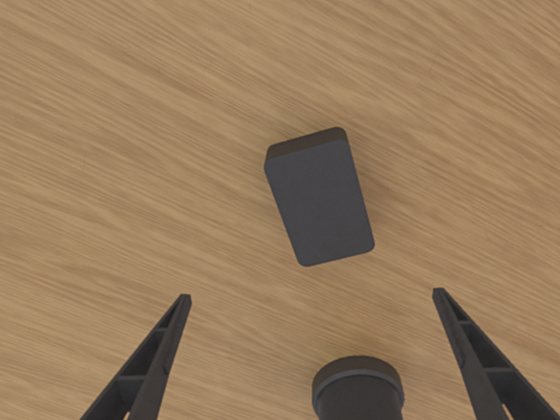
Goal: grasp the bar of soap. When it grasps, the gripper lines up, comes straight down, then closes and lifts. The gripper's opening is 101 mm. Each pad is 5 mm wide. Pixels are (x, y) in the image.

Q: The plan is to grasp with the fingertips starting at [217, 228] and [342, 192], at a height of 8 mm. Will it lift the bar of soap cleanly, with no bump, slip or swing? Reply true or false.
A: false
